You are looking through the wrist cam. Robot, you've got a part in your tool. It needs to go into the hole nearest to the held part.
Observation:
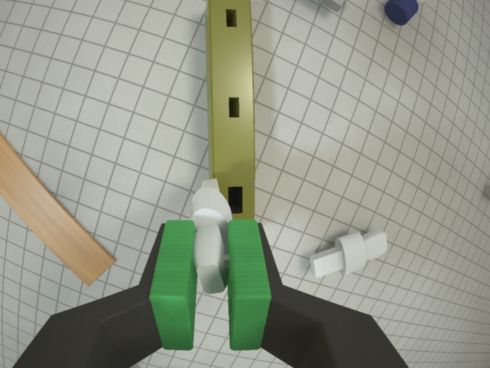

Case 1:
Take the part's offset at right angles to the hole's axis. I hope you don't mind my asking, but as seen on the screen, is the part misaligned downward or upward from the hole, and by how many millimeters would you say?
Upward, 5 mm

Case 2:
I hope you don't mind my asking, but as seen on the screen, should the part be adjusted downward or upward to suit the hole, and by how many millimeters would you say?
Downward, 5 mm

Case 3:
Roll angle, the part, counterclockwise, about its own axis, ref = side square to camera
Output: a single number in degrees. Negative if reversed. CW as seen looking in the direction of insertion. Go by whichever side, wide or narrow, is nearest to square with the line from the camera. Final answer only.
14

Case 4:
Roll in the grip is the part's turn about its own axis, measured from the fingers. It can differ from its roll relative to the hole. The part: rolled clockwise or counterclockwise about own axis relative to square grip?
Counterclockwise

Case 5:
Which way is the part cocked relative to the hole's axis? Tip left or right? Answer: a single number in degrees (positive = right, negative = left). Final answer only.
5

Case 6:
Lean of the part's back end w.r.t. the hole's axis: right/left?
Left

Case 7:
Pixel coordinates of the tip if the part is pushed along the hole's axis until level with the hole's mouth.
[211, 189]

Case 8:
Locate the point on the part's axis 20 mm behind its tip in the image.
[211, 220]

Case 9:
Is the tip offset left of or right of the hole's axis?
Left

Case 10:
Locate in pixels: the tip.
[212, 191]

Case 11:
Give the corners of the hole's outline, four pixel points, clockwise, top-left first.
[228, 186], [242, 186], [242, 213], [228, 214]

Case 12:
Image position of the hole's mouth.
[235, 200]

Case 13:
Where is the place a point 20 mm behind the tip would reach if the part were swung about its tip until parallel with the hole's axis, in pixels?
[217, 204]

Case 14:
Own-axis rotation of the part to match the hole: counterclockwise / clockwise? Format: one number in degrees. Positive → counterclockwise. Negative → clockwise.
-12

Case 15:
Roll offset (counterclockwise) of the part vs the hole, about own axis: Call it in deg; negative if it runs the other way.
12

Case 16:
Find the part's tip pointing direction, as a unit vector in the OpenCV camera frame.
[0.01, -0.51, 0.86]

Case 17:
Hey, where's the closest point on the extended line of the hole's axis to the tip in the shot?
[236, 202]

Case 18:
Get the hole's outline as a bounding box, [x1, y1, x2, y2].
[228, 186, 242, 214]

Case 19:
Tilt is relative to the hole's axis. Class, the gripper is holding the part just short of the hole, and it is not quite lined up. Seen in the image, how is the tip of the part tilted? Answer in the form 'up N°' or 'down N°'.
up 18°

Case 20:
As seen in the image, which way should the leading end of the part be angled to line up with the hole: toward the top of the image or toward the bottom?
bottom

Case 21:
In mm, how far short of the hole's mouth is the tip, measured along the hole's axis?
4 mm
